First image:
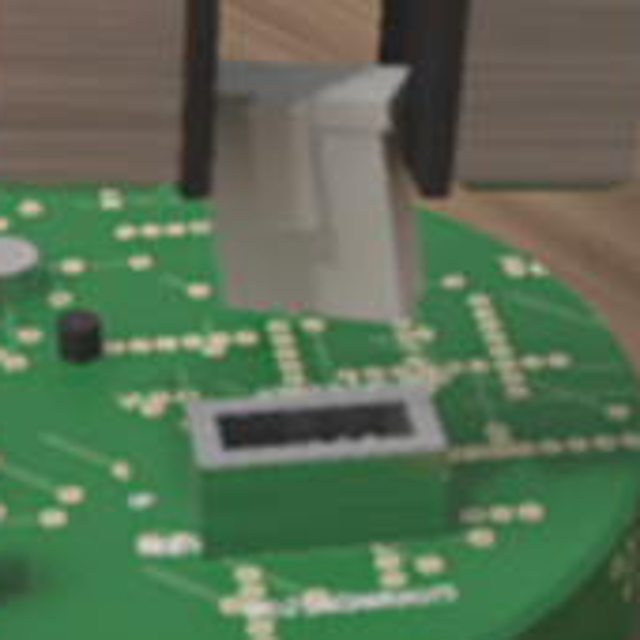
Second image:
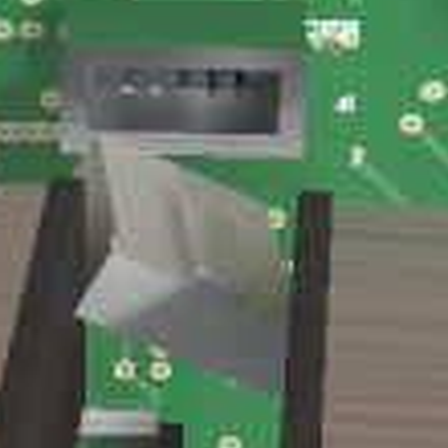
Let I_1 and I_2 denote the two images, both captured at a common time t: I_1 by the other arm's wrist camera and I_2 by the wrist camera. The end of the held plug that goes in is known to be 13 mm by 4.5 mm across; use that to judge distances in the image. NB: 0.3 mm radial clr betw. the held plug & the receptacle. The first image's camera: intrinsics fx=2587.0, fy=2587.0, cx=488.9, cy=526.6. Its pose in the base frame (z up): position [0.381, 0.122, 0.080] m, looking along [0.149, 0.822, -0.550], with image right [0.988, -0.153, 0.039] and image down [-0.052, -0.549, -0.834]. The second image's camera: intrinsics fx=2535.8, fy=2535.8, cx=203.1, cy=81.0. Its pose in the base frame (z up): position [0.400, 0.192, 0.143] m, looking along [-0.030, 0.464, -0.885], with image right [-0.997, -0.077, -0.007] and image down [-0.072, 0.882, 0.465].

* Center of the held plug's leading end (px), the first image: [323, 301]
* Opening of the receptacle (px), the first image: [314, 425]
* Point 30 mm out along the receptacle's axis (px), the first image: [315, 21]
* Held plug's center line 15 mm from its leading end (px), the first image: [296, 104]
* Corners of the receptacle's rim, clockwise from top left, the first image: [213, 413], [404, 399], [417, 437], [222, 452]
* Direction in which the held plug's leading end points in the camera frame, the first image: [0.08, 0.82, 0.57]
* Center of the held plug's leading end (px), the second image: [166, 191]
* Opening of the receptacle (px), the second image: [183, 101]
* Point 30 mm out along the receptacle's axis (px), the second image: [176, 337]
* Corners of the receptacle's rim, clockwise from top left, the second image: [86, 66], [281, 71], [278, 135], [86, 131]
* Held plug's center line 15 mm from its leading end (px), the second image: [191, 310]
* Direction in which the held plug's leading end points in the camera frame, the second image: [-0.12, -0.46, 0.88]
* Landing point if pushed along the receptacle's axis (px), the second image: [168, 131]
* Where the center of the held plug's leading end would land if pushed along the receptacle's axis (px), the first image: [323, 406]
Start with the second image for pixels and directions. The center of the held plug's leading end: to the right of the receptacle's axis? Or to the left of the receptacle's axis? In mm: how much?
Left, 1.0 mm
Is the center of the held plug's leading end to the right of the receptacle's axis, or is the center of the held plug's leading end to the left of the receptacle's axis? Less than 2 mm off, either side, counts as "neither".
neither
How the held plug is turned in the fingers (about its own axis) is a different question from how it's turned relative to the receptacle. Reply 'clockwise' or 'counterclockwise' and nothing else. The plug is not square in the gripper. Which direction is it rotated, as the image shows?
clockwise
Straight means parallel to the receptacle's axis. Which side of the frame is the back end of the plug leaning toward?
Right
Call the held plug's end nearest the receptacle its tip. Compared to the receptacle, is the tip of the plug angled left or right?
Left.
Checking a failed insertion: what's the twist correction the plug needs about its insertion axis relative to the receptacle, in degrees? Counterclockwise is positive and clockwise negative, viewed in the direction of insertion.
29°
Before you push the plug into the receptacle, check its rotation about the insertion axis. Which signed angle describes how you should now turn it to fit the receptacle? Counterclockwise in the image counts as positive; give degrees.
+29°
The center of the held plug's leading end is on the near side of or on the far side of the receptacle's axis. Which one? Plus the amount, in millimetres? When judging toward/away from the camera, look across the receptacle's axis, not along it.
Far side, 2.5 mm
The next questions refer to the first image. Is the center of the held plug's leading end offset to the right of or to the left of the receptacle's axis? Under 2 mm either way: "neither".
neither
